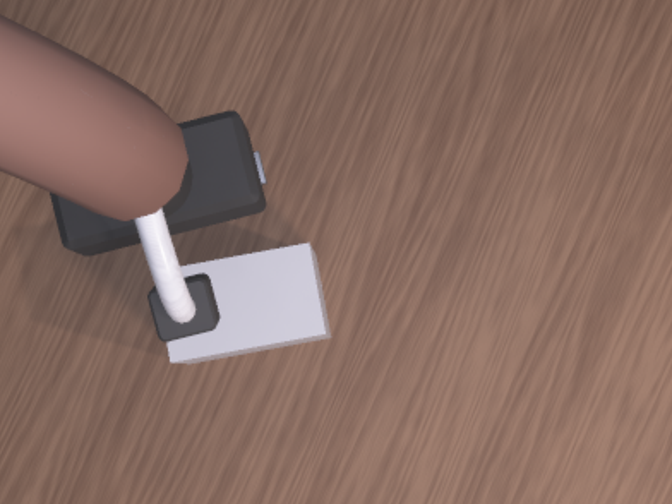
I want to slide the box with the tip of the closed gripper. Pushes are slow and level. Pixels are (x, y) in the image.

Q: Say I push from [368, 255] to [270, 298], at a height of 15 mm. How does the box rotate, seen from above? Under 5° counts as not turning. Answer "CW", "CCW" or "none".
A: none
